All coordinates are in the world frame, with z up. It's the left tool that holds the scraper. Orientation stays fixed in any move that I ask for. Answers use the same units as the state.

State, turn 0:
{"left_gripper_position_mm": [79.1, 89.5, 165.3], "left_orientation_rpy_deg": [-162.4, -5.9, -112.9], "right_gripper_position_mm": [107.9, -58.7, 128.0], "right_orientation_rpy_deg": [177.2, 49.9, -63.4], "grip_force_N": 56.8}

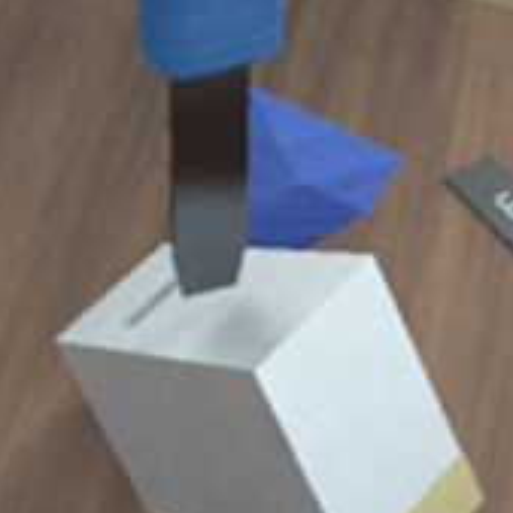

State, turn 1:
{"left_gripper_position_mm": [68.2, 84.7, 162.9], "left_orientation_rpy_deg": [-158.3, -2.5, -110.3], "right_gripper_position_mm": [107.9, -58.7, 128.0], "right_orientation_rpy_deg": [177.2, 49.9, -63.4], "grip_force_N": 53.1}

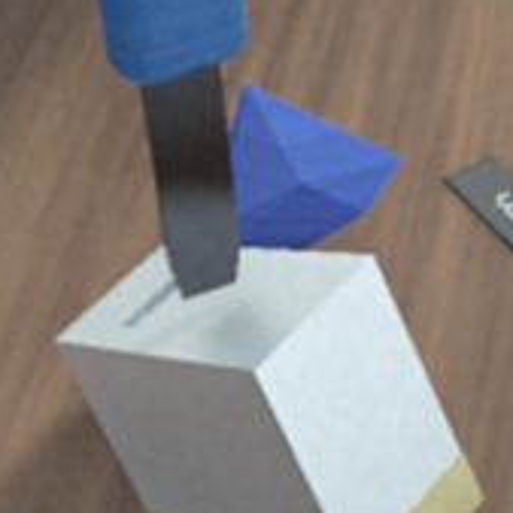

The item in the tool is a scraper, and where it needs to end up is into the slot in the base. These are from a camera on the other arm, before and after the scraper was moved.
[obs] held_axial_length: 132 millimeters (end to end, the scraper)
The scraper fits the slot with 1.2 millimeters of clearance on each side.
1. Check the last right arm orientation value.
[177.2, 49.9, -63.4]

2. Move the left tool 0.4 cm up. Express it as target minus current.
[0.0, 0.0, 4.0]

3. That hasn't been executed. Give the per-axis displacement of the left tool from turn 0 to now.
[-10.9, -4.8, -2.4]
